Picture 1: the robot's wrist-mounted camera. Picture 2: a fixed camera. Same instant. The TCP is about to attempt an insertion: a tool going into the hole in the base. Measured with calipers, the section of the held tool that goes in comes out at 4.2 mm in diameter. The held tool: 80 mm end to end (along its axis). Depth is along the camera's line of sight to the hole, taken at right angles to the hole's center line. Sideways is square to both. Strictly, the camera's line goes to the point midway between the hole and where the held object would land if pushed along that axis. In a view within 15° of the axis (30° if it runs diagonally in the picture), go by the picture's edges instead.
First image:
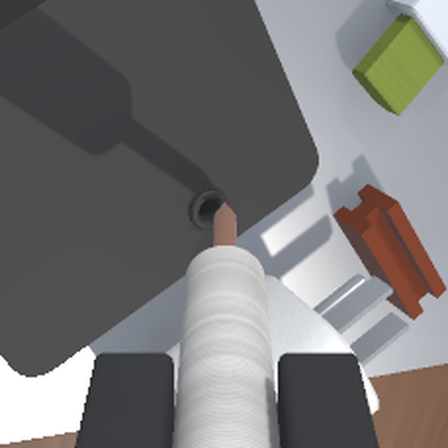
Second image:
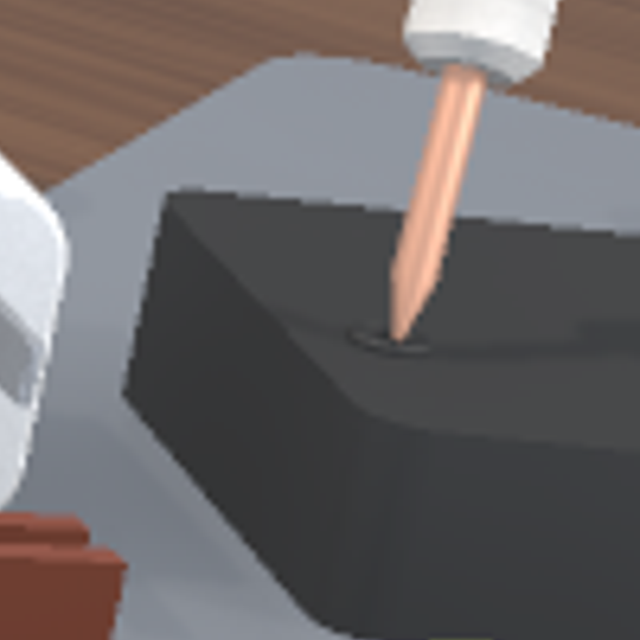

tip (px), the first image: (224, 204)
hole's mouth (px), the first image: (210, 211)
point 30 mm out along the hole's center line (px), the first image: (292, 279)
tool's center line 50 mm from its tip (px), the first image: (225, 353)
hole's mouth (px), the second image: (391, 333)
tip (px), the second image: (398, 340)
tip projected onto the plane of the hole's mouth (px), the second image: (397, 342)
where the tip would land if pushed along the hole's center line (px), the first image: (224, 203)
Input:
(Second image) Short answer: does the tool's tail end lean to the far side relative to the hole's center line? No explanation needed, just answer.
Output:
yes
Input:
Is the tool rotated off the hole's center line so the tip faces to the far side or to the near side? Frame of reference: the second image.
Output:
near side
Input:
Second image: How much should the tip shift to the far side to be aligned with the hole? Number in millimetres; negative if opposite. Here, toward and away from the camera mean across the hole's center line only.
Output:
3.0
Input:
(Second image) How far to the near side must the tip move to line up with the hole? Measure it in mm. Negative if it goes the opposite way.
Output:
-3.0
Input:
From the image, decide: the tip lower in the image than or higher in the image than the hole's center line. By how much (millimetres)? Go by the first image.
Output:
higher, 2.7 mm
